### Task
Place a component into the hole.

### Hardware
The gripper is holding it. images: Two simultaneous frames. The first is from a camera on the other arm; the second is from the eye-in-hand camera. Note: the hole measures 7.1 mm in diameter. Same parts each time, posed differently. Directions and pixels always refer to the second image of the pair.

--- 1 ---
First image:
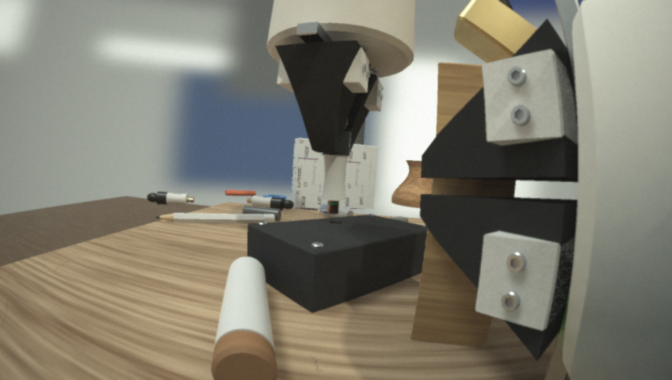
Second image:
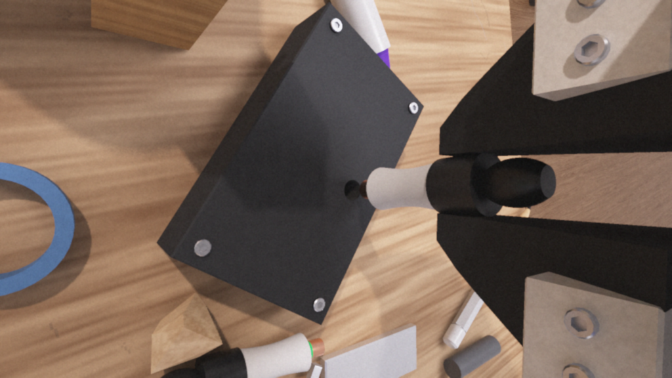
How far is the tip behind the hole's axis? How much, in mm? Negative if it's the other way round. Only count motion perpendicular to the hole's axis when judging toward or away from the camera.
+1.7

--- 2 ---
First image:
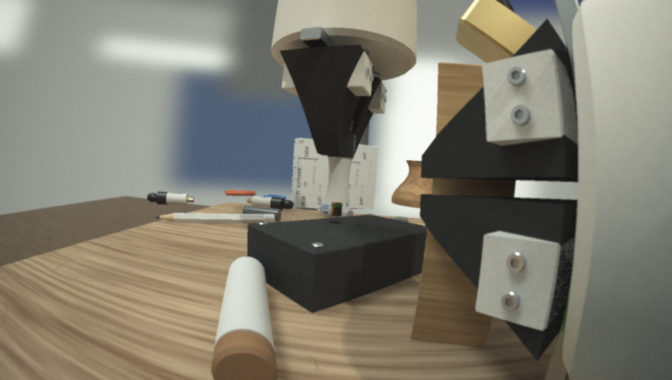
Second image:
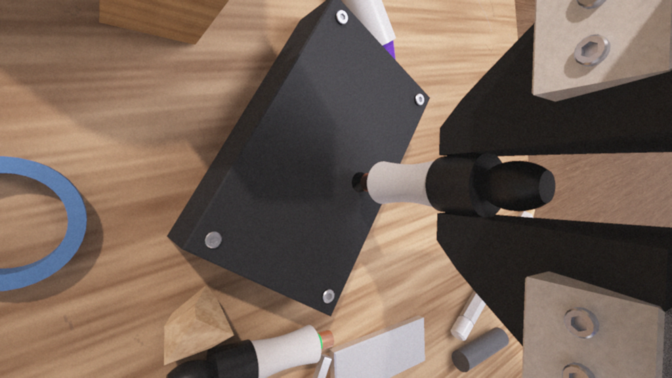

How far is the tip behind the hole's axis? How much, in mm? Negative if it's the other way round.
0.0

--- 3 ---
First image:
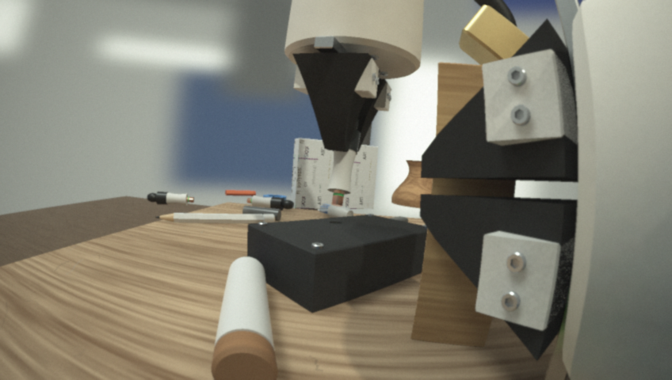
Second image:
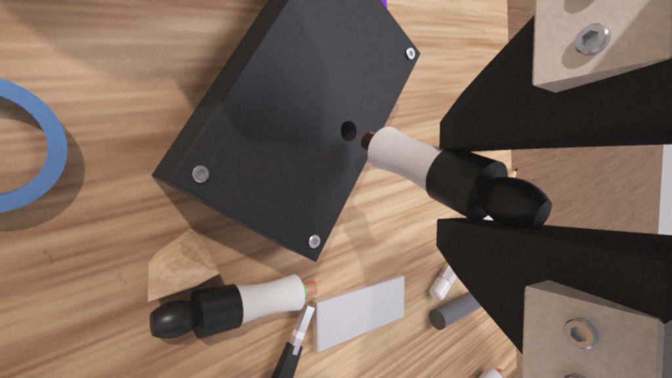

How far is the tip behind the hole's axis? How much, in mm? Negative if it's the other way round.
+0.5
